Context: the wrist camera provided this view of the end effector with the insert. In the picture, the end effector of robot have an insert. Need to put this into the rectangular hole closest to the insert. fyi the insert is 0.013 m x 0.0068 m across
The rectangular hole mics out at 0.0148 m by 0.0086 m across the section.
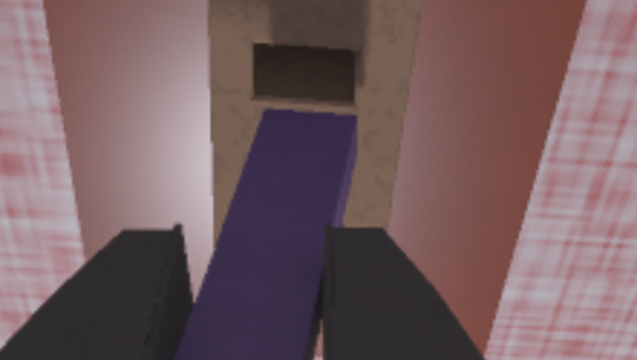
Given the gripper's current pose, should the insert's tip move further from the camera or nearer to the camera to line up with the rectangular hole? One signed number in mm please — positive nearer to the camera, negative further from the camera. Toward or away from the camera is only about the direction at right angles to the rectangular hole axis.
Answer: 5
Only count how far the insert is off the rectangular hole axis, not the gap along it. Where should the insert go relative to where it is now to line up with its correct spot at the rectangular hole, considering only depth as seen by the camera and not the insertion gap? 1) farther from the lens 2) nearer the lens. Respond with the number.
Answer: 2
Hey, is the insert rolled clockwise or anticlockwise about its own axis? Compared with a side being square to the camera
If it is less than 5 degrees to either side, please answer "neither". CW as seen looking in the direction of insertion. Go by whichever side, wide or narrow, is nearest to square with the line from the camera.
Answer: anticlockwise
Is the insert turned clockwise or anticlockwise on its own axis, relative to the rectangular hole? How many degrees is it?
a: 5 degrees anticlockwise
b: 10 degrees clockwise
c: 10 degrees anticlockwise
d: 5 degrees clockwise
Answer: a
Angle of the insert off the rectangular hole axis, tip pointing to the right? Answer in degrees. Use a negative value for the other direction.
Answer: 8
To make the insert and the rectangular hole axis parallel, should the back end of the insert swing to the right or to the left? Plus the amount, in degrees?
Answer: right, 8 degrees
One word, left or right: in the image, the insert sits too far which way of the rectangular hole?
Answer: right
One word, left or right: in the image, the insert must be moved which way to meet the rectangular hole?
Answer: left
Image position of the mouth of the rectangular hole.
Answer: x=305, y=75
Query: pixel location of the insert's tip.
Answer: x=311, y=131
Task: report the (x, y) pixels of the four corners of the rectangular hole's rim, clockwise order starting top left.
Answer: x=253, y=44, x=360, y=52, x=354, y=104, x=253, y=97
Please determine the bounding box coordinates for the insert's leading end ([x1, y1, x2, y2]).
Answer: [264, 108, 357, 155]
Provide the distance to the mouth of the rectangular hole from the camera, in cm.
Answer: 13.3 cm
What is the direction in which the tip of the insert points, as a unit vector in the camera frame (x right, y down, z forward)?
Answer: [0.14, -0.69, 0.71]
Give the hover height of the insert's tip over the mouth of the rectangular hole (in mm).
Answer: 7 mm
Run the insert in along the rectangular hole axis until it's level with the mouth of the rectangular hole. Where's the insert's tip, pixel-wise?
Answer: x=312, y=103
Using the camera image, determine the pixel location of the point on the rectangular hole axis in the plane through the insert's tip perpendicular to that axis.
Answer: x=303, y=103
